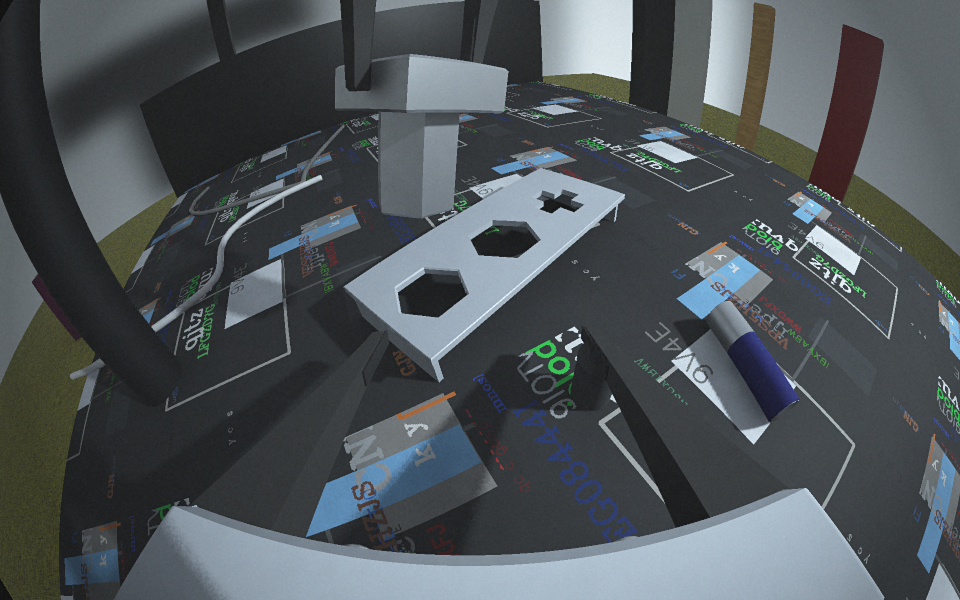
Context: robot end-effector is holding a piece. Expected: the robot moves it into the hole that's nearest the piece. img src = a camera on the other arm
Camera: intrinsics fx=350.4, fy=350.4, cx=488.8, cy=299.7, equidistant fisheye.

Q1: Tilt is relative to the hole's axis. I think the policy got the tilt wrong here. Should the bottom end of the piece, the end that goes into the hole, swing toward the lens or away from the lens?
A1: away

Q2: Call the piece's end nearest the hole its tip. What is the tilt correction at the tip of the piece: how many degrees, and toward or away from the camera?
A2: 8.0° away from the camera

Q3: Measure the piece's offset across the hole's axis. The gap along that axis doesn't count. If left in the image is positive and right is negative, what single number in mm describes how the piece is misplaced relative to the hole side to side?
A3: -2 mm

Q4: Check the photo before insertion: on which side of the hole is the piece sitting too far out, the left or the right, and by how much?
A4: The right, 2 mm

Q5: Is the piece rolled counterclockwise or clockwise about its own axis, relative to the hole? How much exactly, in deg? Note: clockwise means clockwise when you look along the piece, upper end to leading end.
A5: Counterclockwise, 2.3°

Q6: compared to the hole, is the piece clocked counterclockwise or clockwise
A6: counterclockwise

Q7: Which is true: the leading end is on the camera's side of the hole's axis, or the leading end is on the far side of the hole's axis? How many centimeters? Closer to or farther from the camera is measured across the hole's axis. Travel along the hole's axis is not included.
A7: Camera's side, 0.1 cm

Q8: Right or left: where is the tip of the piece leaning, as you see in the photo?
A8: left

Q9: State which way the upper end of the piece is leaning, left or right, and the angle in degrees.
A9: Right, 12.3 degrees
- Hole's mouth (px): [430, 290]
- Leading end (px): [414, 206]
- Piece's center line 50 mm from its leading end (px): [419, 82]
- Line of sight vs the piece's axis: 71.9°
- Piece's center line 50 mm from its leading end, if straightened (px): [390, 86]
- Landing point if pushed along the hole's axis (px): [434, 290]
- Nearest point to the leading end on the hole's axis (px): [409, 206]
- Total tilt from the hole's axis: 14.7°
